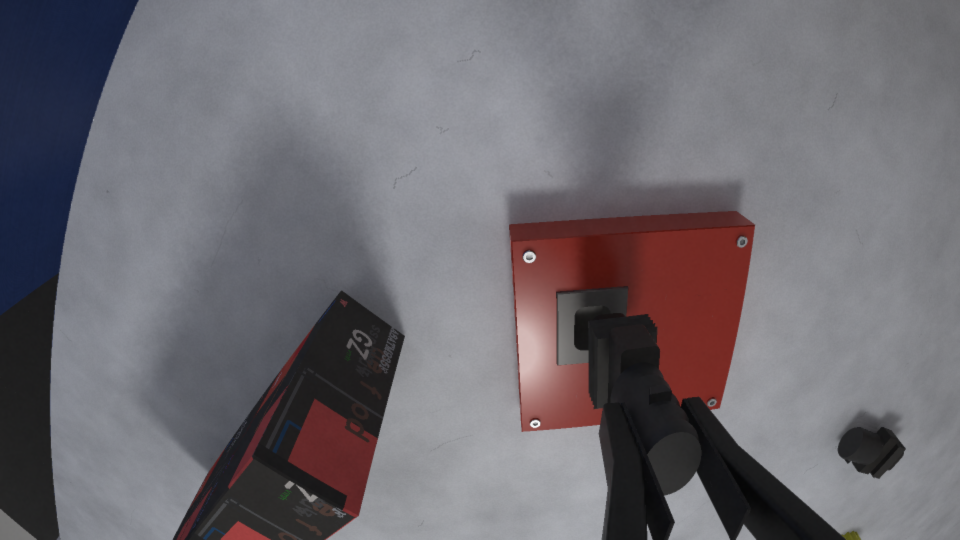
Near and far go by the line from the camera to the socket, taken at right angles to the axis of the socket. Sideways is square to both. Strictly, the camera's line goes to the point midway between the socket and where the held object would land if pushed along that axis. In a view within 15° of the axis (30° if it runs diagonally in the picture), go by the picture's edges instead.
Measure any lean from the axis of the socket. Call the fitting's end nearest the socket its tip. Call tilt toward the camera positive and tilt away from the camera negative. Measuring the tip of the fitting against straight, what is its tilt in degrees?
-5°
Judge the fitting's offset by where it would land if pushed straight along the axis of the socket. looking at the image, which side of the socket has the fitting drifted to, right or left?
right
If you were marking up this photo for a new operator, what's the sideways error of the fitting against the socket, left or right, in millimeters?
Right, 4.3 mm
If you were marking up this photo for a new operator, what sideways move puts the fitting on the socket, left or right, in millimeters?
Left, 4.3 mm
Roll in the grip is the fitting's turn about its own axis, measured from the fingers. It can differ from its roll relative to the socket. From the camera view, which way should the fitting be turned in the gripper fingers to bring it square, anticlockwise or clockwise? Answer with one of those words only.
clockwise
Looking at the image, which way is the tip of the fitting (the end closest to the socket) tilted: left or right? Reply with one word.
left
